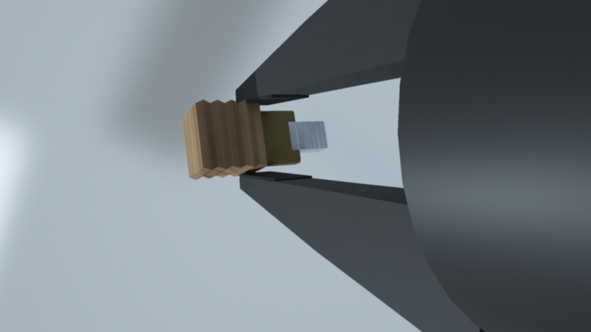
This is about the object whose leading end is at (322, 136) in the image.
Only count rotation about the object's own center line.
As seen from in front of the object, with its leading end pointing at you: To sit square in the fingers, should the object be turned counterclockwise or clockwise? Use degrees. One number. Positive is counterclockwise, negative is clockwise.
13
